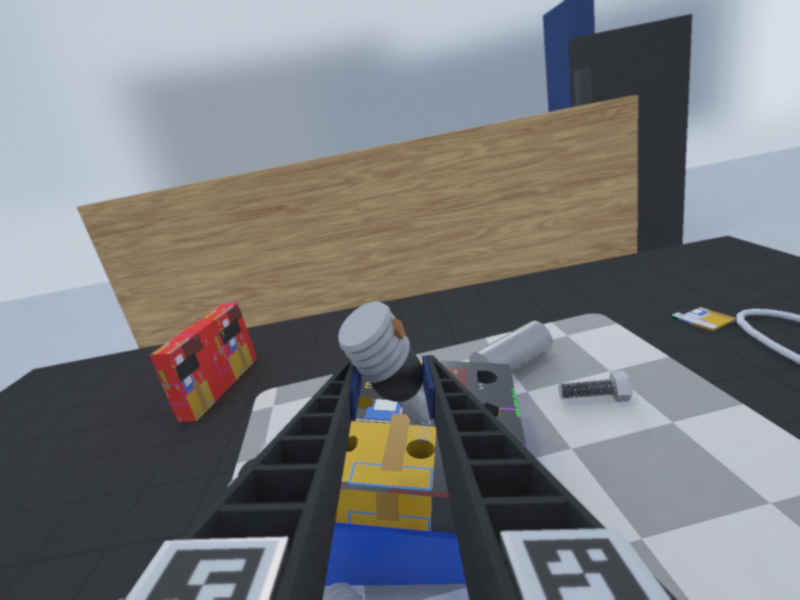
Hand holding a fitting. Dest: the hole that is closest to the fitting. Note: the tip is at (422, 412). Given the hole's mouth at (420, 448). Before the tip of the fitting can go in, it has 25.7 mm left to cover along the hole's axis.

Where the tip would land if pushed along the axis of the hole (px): (421, 464)

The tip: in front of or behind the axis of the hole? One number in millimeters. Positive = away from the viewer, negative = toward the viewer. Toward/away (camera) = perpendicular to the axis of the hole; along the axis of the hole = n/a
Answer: -9.4

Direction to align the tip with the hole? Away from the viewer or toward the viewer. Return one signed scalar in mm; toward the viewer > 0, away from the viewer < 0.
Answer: -9.4
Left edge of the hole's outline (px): (406, 448)

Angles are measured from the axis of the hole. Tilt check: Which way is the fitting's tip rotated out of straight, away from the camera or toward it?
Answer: The tip is rotated 10.8° away from the camera.

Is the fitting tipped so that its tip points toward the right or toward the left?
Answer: Its tip points toward the right.

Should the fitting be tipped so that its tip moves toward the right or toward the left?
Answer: Its tip should move toward the left.
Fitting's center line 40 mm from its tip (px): (372, 338)

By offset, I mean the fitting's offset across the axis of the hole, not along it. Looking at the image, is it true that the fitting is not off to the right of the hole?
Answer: No

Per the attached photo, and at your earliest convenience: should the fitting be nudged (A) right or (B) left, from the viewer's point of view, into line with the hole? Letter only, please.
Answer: B
